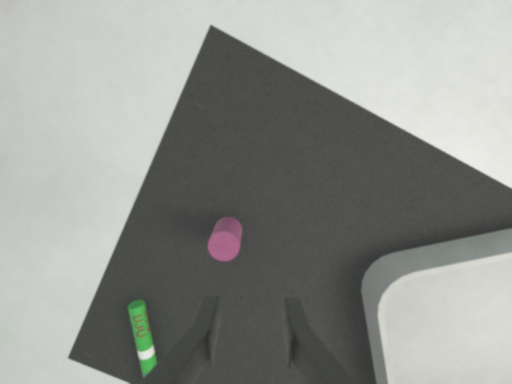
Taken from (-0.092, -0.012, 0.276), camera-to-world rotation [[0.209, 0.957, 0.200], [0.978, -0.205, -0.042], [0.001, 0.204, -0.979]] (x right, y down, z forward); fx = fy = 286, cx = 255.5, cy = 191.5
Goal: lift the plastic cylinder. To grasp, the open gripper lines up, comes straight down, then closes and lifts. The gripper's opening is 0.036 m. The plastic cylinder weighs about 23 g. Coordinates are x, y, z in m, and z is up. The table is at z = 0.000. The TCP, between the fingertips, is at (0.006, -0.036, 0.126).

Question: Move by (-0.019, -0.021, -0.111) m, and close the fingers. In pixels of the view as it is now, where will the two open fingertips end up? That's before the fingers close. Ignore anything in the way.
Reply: (208, 224) and (246, 225)

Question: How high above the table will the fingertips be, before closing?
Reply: 0.015 m

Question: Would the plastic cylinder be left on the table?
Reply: No.

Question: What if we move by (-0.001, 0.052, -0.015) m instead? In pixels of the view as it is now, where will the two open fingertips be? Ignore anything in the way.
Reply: (303, 276) and (360, 278)

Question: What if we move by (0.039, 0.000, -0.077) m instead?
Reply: (241, 295) and (282, 295)

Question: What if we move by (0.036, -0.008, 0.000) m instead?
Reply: (222, 363) and (281, 364)

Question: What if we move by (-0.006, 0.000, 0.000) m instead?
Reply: (218, 299) and (280, 300)
